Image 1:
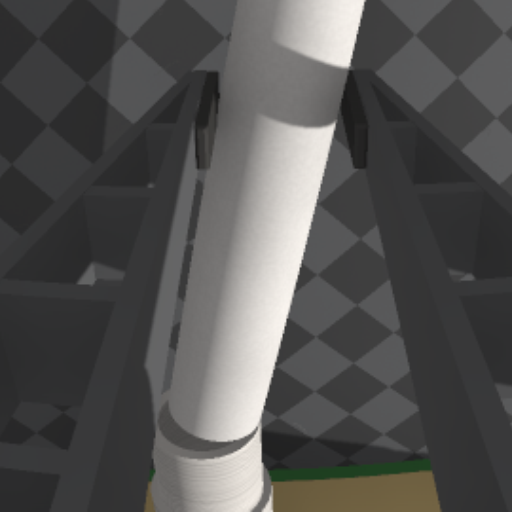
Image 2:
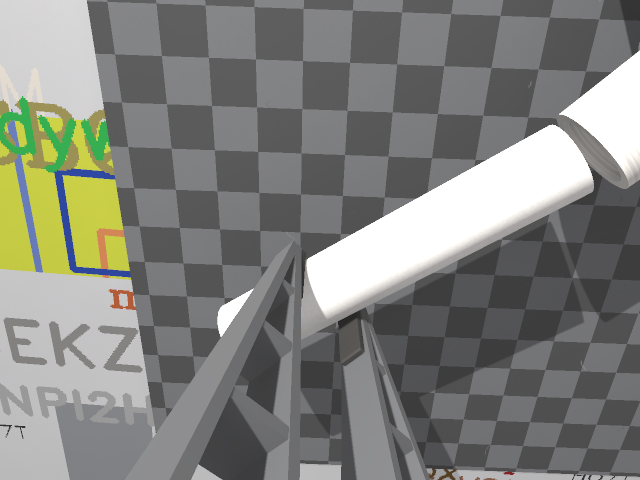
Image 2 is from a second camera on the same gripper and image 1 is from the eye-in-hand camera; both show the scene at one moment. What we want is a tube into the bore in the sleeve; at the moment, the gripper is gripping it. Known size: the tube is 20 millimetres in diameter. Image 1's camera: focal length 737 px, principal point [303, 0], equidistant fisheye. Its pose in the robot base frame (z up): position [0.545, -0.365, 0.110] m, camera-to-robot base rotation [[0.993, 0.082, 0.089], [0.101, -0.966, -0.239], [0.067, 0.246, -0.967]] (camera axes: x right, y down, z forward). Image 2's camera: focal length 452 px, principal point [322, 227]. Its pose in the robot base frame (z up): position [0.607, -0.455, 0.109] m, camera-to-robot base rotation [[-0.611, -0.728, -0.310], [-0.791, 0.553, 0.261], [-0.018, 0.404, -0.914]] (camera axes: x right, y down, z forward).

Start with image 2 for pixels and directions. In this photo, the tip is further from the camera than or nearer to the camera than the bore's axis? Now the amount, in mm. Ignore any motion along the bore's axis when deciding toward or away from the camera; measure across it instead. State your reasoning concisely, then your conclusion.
Image 2: tip at [569, 159], bore at [590, 151]
Image 1: tip at [215, 407], bore at [203, 418]
Let g be the gap along the axis, d the offset away from image 2's camera, and s the offset downward in image 2
s ≈ -1.7 mm
In image 2 it looks 4.7 mm out along the axis: 0.98 g + 0.21 d = 4.7
In image 1 it looks 2.2 mm out along the axis: 0.69 g + 0.67 d - 0.28 s = 2.2
Solving: g = 5.4 mm, d = -3.0 mm
So: 3.0 mm nearer
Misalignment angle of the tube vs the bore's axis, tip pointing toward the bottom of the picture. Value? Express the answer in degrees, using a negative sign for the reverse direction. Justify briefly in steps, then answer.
Tip at [569, 159]
50 mm back along its center line: [396, 250]
If it were straight, that would be at [415, 274]
The difference has a component of 29.8 px toward the top of the picture
At about 3.58 px/mm, that's 29.8 / 3.58 = 8.3 mm
Its rear end leans asin(8.3 / 50) = 10° that way, so its tip points toward the bottom of the picture
So: +10
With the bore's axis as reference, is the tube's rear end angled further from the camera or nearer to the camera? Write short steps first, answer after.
If it were straight, the tube would be seen about 80° from end-on
It's seen about 74° from end-on
Its rear end leans 80 - 74 = 6° nearer to the camera, so its tip points further from the camera
So: Nearer
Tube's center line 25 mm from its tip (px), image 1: [232, 323]
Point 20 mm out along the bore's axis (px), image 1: [196, 353]
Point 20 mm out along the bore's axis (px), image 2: [524, 201]
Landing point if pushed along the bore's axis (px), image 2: [588, 144]
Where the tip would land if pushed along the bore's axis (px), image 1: [216, 424]
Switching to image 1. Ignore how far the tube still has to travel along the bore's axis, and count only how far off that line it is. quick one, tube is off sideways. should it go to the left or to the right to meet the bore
to the left
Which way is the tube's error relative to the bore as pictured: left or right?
Right
